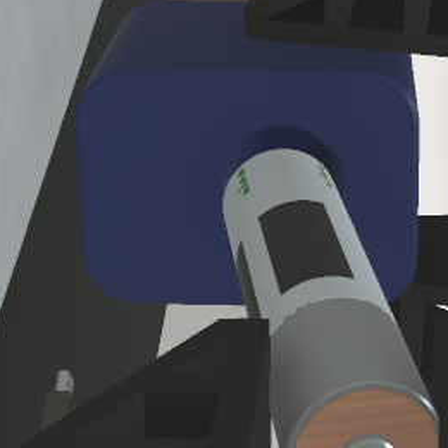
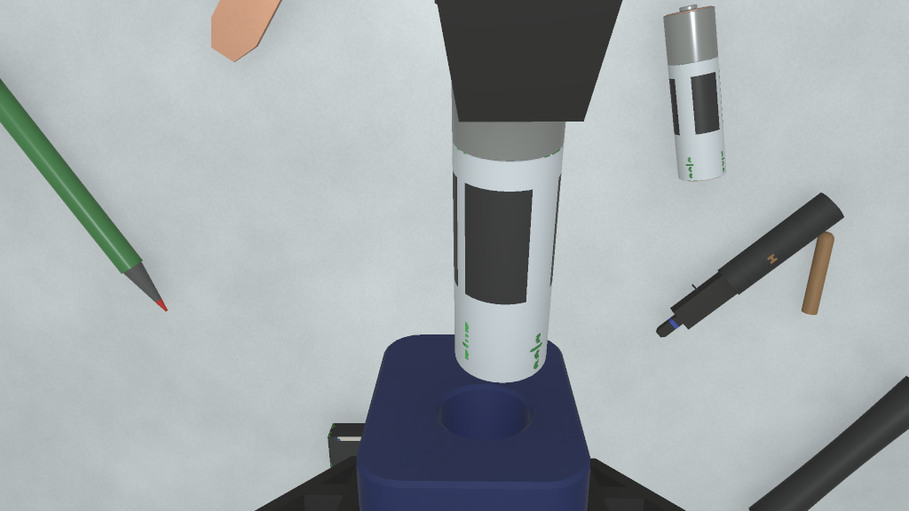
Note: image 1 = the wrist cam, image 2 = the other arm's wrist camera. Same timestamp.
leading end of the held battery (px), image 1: [279, 200]
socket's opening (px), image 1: [283, 181]
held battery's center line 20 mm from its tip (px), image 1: [306, 281]
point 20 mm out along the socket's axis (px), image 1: [273, 255]
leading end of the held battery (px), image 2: [500, 353]
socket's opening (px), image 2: [484, 410]
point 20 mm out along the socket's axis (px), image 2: [485, 297]
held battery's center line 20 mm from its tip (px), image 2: [504, 244]
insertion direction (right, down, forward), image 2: [0.01, 0.94, 0.34]
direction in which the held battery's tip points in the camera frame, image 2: [0.01, 0.85, 0.53]
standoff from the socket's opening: 11 mm
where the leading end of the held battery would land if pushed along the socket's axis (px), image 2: [499, 410]
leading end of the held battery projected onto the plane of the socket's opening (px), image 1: [283, 164]

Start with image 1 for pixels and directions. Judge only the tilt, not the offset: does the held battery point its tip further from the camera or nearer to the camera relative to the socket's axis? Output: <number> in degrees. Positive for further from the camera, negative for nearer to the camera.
+1.8

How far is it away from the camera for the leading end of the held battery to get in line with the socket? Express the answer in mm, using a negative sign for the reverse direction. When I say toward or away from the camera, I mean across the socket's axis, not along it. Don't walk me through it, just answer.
+2

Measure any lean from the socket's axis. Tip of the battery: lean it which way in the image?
Right

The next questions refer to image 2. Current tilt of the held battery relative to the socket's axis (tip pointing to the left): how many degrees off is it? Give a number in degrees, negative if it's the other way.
+0.7

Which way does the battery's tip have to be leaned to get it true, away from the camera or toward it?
Toward

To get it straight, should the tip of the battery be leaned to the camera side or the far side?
Lean it 12.0° to the camera side.
